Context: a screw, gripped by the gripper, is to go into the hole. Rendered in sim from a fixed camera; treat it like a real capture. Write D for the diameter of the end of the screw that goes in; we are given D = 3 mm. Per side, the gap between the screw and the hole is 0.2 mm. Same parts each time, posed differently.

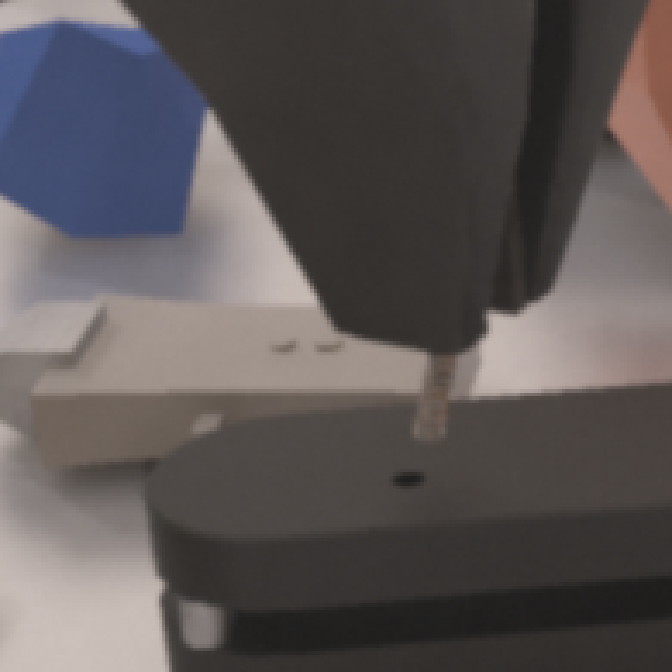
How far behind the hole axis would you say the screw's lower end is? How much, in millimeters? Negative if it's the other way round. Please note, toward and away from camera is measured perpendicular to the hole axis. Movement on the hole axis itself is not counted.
1.9

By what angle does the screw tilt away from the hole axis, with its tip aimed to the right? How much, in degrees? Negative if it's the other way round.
-13

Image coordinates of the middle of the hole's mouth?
(408, 479)

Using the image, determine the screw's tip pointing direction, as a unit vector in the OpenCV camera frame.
[-0.27, 0.81, 0.52]

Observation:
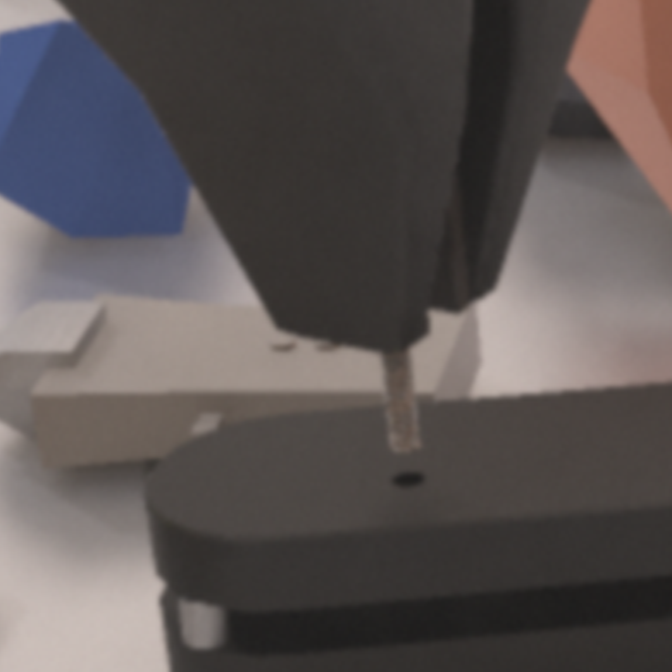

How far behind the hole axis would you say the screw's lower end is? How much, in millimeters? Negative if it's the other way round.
0.0

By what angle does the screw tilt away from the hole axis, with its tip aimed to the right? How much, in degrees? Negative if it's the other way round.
0

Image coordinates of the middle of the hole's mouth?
(408, 479)

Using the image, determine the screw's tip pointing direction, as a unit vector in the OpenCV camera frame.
[-0.01, 0.91, 0.42]

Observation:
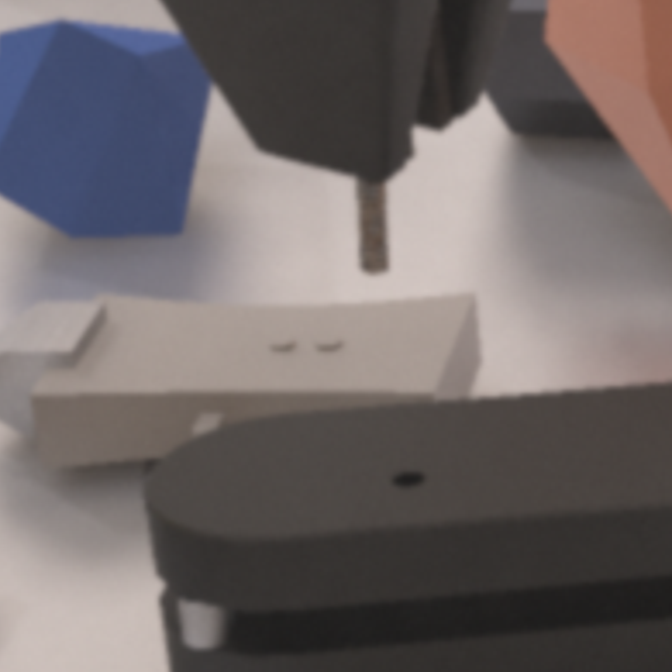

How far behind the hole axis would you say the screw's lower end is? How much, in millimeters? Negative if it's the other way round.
2.8

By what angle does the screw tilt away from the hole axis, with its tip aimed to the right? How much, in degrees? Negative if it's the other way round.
-3

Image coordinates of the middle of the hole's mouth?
(408, 479)

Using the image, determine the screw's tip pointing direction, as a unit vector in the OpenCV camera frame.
[-0.08, 0.88, 0.47]

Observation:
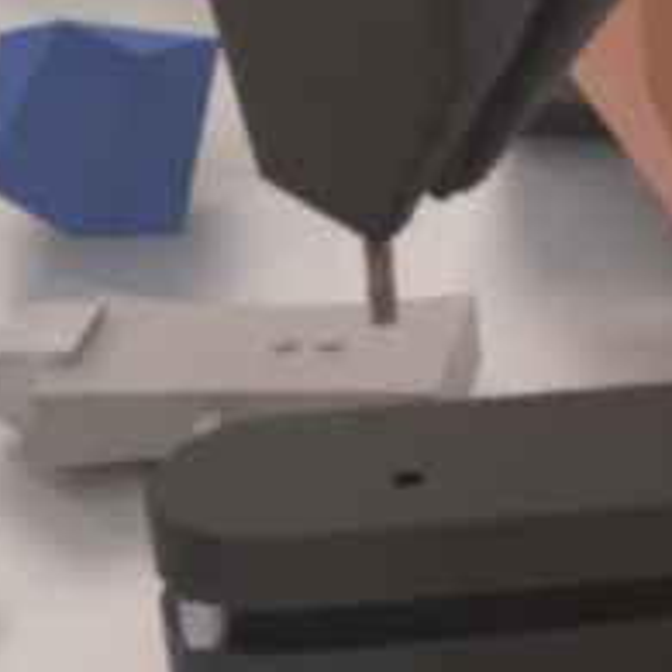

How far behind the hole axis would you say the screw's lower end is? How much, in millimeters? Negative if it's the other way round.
0.7

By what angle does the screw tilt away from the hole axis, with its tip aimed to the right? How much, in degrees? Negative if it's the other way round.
-1

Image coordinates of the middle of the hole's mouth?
(408, 479)

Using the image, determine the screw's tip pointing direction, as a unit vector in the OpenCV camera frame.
[-0.02, 0.92, 0.40]
